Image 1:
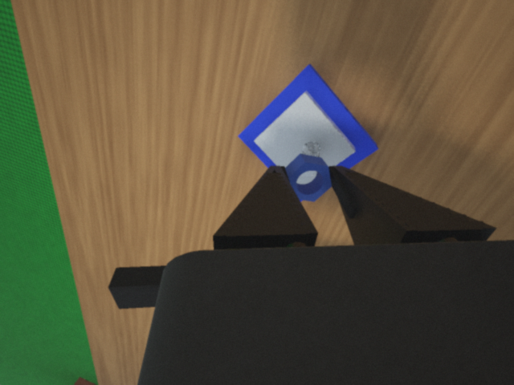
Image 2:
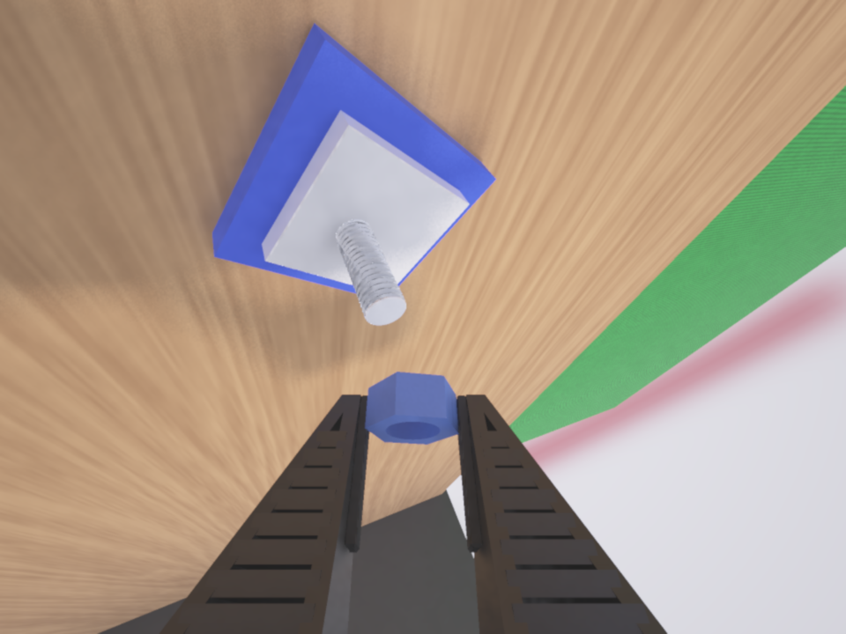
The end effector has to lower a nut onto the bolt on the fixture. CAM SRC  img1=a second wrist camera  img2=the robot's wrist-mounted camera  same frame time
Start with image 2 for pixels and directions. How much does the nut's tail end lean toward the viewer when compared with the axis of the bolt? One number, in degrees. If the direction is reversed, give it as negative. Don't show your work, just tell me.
+5
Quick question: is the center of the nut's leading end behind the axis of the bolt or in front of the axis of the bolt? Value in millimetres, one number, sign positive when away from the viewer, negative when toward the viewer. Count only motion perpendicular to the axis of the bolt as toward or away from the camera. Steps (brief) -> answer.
Image 2: leading end at (412,390), bolt at (386,312)
Image 1: leading end at (304,173), bolt at (306,168)
Let g be the gap along the axis, d the offset away from image 2's camera, and s the offset to the right in image 2
s ≈ -1.1 mm
In image 2 it looks 17.0 mm out along the axis: 0.82 g + 0.57 d = 17.0
In image 1 it looks 2.2 mm out along the axis: 0.4 g - 0.88 d + 0.24 s = 2.2
Solving: g = 17.2 mm, d = 5.0 mm
Answer: +5.0
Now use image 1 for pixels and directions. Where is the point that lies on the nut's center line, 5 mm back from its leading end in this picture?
(307,178)
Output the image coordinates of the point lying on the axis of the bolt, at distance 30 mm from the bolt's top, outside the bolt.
(297,198)
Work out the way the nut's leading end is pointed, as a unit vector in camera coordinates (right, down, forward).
[-0.10, -0.51, 0.85]
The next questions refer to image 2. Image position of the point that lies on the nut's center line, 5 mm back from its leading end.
(412,413)
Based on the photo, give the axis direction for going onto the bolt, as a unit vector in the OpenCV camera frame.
[-0.36, -0.76, 0.54]
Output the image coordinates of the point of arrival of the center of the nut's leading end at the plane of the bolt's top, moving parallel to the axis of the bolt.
(386,325)
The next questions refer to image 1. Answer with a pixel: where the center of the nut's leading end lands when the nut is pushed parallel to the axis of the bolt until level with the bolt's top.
(308,158)
